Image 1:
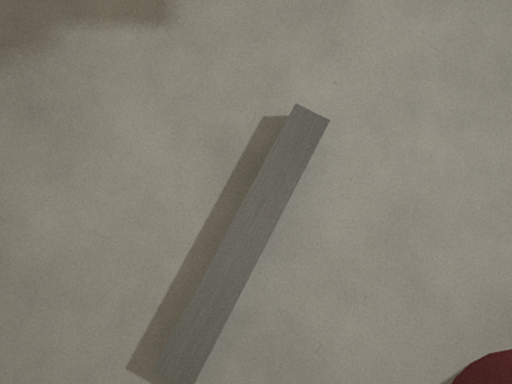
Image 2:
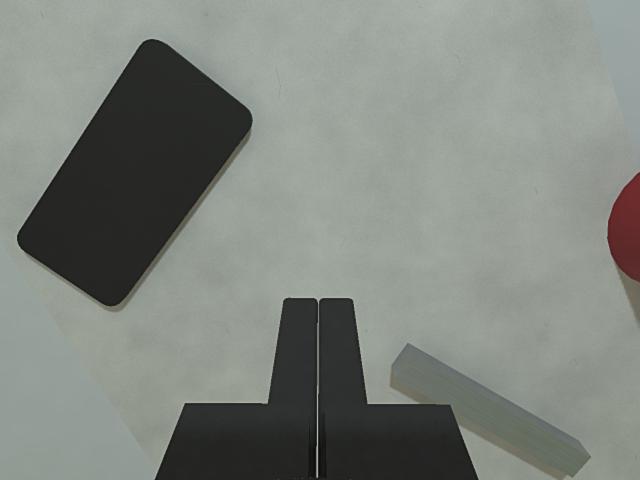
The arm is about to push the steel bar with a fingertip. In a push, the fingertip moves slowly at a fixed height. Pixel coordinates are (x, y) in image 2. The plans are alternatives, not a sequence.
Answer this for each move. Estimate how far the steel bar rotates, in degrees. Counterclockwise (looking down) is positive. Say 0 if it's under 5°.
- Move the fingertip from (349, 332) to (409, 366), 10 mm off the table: 0
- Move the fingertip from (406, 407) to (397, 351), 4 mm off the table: -11
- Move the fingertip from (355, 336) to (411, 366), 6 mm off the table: 0
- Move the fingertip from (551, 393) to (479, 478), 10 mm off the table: -45
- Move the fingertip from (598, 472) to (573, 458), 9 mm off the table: 0
